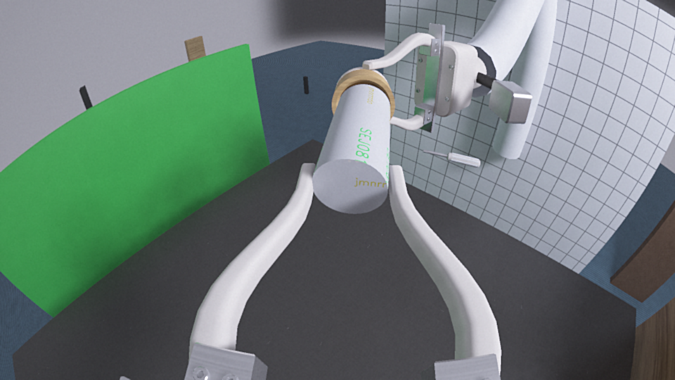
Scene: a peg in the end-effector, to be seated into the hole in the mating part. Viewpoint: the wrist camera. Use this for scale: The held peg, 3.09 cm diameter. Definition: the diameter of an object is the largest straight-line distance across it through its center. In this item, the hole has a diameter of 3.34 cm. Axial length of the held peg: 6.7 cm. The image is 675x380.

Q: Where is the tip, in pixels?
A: (364, 108)
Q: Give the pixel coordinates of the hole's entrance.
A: (363, 105)
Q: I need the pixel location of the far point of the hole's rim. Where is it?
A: (364, 128)
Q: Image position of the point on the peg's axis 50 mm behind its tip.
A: (354, 161)
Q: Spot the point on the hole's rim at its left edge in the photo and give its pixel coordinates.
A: (338, 107)
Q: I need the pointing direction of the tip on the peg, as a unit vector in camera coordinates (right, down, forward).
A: [0.16, -0.71, 0.69]
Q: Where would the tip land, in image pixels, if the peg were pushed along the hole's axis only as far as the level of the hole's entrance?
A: (363, 98)
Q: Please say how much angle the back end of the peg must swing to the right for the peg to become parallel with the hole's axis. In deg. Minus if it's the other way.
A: 7
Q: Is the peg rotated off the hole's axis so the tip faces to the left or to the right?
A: right
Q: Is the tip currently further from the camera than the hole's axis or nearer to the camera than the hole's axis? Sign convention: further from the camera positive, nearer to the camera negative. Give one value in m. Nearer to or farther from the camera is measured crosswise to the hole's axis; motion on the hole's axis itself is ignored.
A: -0.0056
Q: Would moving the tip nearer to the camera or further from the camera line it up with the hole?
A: further
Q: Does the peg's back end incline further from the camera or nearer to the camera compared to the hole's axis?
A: further
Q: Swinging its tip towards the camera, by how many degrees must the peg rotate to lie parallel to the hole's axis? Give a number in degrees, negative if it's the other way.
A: -9
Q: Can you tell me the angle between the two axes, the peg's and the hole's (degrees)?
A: 11 degrees
